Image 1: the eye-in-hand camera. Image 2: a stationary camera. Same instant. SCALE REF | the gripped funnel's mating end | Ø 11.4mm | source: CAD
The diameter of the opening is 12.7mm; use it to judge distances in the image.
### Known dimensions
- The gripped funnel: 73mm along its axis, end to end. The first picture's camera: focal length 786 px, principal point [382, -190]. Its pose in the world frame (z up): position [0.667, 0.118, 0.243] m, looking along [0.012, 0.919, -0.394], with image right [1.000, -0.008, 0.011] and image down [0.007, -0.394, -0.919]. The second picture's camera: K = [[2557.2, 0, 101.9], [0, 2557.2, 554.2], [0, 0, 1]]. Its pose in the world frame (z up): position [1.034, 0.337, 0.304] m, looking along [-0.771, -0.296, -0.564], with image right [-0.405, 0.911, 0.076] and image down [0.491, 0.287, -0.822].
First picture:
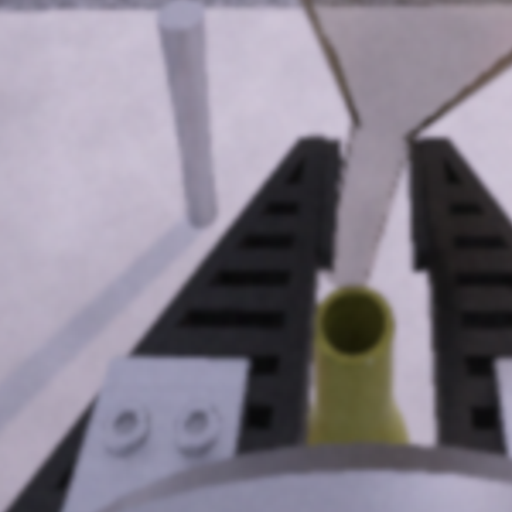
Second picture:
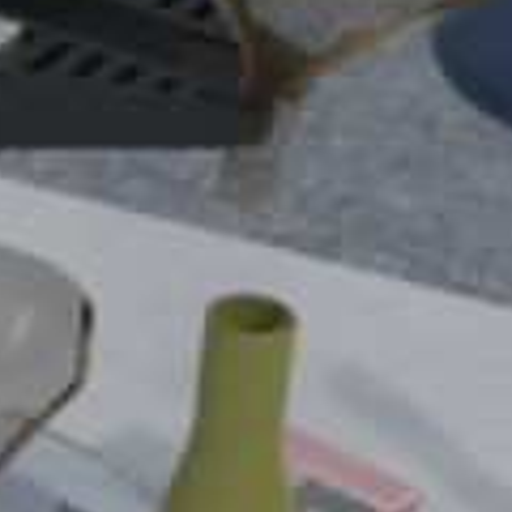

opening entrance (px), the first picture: [353, 322]
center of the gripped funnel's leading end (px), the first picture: [345, 270]
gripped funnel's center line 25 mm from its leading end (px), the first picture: [378, 144]
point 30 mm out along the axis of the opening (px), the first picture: [353, 211]
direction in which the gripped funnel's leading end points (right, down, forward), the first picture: [-0.23, 0.96, 0.16]
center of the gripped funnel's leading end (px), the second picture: [240, 192]
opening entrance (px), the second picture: [251, 314]
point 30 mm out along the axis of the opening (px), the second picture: [271, 156]
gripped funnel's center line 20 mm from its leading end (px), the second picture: [269, 104]
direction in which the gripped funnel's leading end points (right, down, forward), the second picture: [-0.19, 0.61, 0.77]
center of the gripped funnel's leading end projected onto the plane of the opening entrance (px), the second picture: [227, 304]
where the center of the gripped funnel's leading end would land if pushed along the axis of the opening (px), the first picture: [346, 349]
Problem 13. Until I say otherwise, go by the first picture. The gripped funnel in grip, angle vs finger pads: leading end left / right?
left
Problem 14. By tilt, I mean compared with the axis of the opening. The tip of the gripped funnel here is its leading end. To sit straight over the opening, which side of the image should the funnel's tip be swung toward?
Right
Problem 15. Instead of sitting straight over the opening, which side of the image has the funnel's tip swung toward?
Left
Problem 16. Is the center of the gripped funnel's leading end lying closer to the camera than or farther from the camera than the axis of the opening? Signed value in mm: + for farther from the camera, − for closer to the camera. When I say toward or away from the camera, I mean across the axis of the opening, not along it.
-5.0
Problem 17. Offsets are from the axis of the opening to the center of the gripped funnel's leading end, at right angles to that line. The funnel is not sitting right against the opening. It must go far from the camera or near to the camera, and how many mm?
Far from the camera, by 5.0 mm.
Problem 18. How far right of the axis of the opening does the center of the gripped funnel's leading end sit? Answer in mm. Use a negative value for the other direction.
-1.4
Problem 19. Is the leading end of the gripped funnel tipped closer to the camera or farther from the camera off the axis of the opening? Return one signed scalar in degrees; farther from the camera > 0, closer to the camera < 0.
-13
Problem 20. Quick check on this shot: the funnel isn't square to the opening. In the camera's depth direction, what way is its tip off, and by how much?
Toward the camera, 13°
